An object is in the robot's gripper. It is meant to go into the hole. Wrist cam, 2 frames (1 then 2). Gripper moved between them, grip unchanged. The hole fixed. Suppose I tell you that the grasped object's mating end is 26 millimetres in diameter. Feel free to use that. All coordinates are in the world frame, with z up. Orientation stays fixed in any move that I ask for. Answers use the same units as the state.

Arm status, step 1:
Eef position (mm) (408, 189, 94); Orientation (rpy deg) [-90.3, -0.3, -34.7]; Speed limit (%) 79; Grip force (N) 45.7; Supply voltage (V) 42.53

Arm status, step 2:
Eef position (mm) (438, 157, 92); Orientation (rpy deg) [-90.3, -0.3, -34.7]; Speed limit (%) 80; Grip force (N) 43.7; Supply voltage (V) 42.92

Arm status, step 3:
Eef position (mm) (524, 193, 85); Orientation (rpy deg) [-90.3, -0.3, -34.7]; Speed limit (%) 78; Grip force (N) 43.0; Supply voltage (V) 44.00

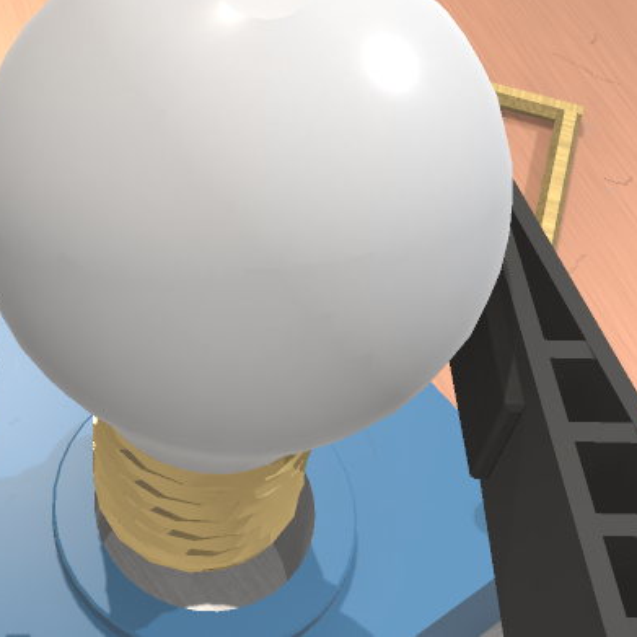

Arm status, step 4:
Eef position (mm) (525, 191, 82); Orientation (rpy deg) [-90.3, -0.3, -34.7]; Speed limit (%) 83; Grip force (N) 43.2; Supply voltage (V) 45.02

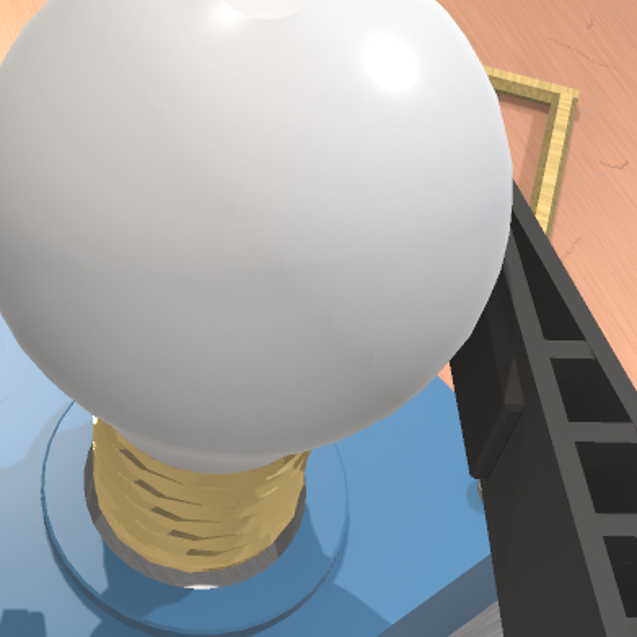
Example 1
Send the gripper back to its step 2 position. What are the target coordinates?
(438, 157, 92)
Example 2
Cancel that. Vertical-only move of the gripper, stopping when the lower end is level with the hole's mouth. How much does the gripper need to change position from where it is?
(0, 0, 0)
